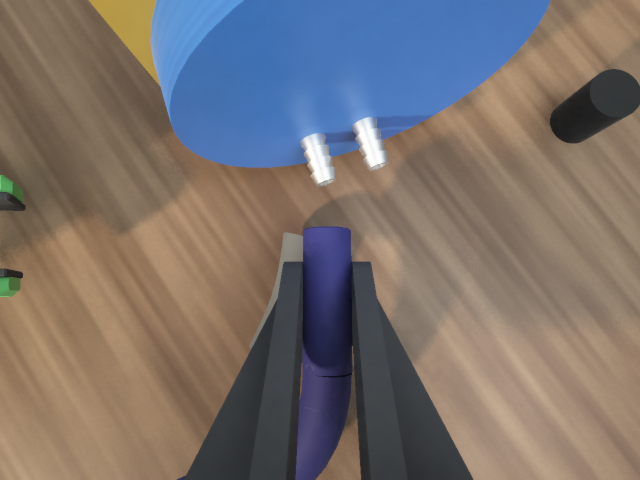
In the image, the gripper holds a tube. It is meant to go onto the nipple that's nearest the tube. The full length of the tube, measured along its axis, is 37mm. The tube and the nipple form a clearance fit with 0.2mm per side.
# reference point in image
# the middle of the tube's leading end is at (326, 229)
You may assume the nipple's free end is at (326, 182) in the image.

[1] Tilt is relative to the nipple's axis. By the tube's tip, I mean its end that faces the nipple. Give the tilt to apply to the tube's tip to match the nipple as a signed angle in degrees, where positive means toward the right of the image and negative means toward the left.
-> -17°

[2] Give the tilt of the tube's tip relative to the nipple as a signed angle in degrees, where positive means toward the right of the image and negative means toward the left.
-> +17°

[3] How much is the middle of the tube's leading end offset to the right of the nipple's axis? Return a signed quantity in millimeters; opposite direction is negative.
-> -4
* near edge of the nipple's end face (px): (325, 180)
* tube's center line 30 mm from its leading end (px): (327, 342)
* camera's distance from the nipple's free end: 11.0 cm
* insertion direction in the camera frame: [-0.30, -0.95, 0.12]
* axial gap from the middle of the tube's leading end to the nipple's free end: 12 mm
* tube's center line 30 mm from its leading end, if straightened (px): (361, 337)
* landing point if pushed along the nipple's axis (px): (313, 187)
